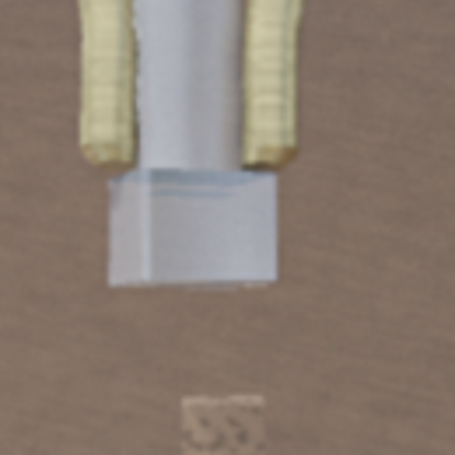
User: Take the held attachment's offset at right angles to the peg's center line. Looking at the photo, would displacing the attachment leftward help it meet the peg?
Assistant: No

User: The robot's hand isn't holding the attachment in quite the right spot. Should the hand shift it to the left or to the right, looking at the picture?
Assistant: It should shift it to the right.

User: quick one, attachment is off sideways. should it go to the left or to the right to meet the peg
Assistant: to the right

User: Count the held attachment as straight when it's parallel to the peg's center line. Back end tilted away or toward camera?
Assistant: away

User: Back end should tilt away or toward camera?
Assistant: toward

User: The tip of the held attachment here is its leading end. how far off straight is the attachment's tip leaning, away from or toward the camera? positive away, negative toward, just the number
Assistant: -8°
